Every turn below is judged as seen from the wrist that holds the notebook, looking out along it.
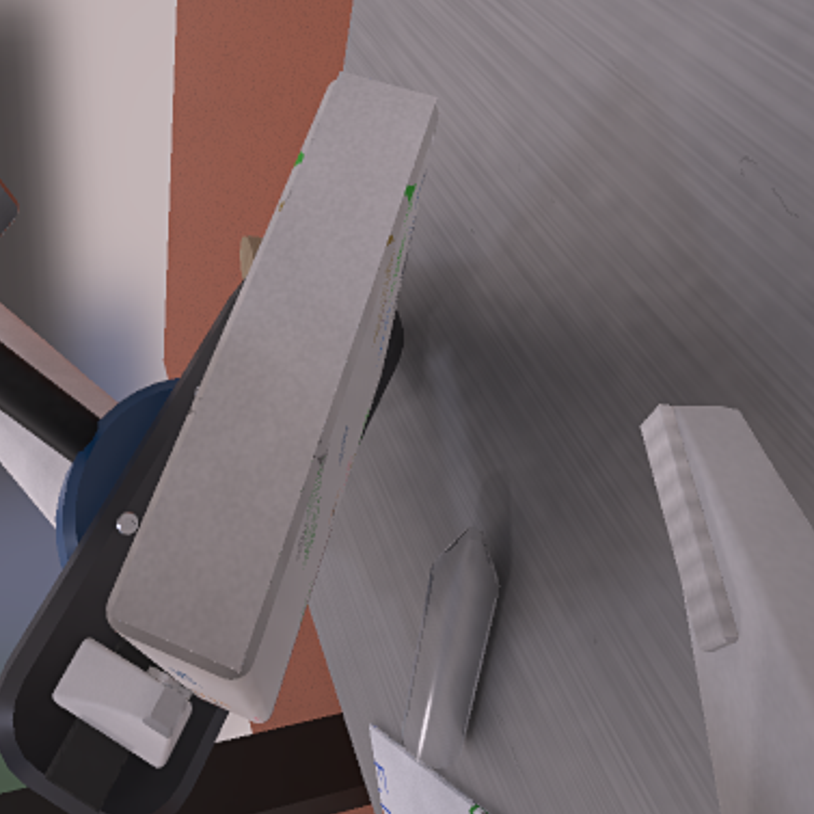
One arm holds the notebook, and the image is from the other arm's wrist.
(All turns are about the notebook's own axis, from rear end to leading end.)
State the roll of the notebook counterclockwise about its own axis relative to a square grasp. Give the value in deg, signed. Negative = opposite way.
-8
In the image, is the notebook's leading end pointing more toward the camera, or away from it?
toward
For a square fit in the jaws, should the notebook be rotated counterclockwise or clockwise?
counterclockwise
